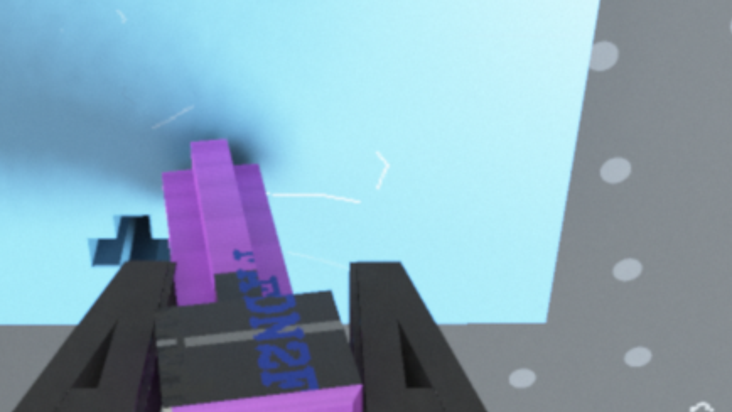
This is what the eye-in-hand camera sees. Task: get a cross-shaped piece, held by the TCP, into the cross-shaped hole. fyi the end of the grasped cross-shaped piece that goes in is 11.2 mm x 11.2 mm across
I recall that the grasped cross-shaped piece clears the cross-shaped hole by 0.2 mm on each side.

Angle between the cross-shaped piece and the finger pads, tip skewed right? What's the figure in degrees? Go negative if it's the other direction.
-10
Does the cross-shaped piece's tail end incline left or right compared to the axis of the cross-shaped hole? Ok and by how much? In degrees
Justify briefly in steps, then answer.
Tip at (211, 183)
30 mm back along its center line: (242, 342)
If it were straight, that would be at (189, 363)
The difference has a component of 48.0 px right
At about 10.59 px/mm, that's 48.0 / 10.59 = 4.5 mm
Its tail end leans asin(4.5 / 30) = 9° that way, so its tip points left
=> right, 9°
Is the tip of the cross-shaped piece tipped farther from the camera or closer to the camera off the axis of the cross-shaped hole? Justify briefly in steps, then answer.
Tip at (211, 183)
30 mm back along its center line: (242, 342)
If it were straight, that would be at (189, 363)
The difference has a component of 24.7 px closer to the camera
At about 7.75 px/mm, that's 24.7 / 7.75 = 3.2 mm
Its tail end leans asin(3.2 / 30) = 6° that way, so its tip points farther from the camera
=> farther
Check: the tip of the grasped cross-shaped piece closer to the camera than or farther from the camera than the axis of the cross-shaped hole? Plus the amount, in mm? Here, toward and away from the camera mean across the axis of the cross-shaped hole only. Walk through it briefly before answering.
Tip at (211, 183), cross-shaped hole at (135, 253)
Gap along the axis ≈ 2.4 mm
Pushed straight in, it lands at (212, 171)
Its miss has a component of 93.3 px closer to the camera
Scale that way ≈ 6.62 px/mm
Offset = 93.3 / 6.62 = 14.1 mm
=> closer, 14.1 mm
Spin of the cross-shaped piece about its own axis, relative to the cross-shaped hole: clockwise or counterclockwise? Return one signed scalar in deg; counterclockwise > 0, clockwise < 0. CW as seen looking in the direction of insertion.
0
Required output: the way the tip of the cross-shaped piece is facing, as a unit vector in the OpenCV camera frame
[-0.17, -0.54, 0.82]
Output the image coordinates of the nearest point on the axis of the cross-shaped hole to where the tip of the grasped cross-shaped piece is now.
(133, 265)
